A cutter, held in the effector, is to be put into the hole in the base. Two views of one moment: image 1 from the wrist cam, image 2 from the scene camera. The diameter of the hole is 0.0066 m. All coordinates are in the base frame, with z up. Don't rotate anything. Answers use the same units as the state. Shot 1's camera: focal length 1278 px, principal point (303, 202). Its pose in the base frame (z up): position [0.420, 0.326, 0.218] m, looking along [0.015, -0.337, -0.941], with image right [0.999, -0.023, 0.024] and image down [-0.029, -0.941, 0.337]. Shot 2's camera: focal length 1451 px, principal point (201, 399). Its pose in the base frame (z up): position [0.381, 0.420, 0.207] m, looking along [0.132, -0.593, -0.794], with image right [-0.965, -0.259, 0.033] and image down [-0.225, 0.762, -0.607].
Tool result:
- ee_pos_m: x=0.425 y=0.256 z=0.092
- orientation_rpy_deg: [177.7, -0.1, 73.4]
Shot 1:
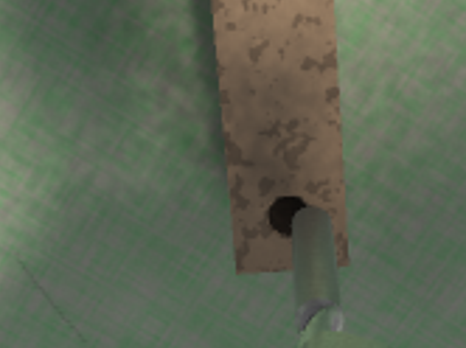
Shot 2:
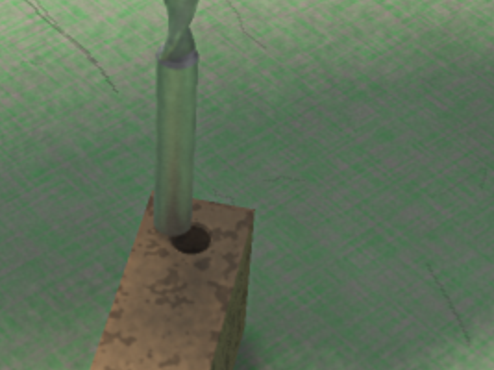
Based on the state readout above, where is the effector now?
x=0.425 y=0.256 z=0.092
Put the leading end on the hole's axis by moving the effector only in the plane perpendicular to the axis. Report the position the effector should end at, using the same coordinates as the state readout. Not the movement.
x=0.422 y=0.257 z=0.092
